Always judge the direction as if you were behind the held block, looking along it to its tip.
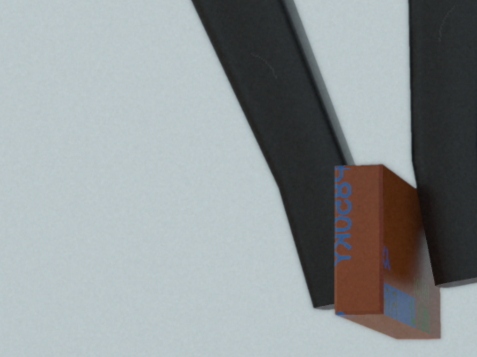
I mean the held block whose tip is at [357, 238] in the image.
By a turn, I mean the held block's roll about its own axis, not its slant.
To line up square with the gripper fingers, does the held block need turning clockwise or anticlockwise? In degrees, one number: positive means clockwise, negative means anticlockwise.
9.6

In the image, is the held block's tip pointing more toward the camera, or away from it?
toward

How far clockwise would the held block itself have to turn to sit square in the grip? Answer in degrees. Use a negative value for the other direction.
9.6
